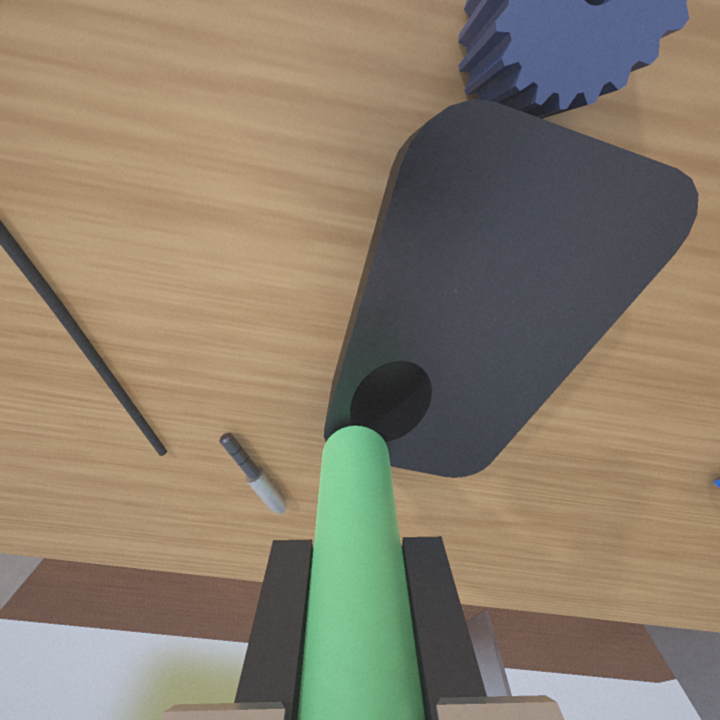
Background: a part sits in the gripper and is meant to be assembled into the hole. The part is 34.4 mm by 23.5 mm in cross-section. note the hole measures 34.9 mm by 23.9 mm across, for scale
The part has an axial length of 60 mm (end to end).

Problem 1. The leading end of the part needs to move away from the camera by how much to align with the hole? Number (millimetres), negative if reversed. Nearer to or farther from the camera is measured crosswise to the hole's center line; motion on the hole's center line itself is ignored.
-23.8
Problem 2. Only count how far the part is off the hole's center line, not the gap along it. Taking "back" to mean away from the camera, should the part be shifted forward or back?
forward
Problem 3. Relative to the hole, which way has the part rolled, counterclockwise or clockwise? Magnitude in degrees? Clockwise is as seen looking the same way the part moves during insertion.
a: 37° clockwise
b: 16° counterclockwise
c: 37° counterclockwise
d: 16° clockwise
b
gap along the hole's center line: 2.0 mm
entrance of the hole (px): (389, 406)
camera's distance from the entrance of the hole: 8.9 cm
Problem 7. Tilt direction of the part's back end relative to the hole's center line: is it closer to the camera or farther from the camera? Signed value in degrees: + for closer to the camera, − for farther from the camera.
-1
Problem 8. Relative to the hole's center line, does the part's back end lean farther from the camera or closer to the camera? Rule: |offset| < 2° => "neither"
neither
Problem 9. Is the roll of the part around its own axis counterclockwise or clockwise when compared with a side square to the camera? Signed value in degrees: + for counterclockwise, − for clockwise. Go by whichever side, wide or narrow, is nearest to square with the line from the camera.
0
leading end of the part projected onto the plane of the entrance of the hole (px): (355, 454)
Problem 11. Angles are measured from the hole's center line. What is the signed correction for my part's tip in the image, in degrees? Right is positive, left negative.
3°
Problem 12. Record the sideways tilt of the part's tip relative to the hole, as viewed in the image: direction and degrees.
Left, 3°
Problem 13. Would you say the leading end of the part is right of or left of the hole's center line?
left
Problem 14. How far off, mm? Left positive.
11.4 mm
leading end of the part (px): (355, 459)
